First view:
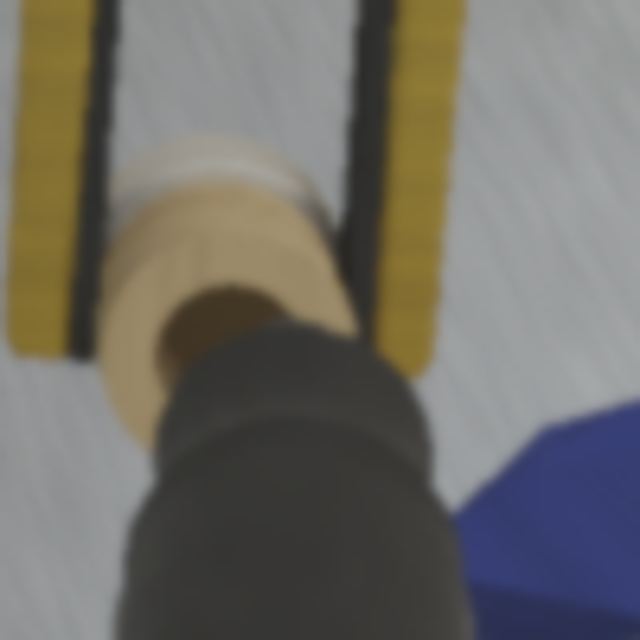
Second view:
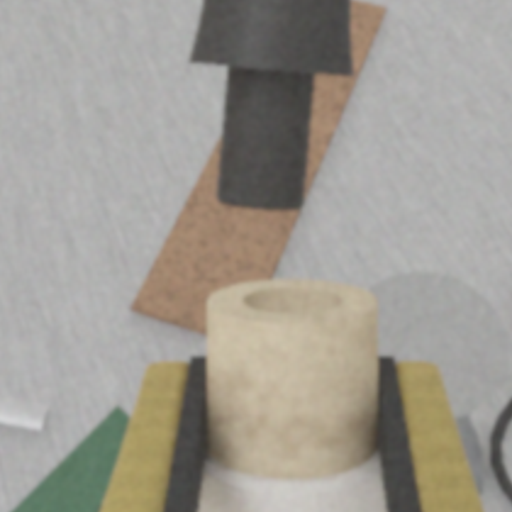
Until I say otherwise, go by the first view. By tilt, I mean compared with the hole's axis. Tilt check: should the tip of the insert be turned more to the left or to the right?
left
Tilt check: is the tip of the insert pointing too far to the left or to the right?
right
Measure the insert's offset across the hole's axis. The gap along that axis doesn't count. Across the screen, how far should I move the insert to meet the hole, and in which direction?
3.5 mm to the left
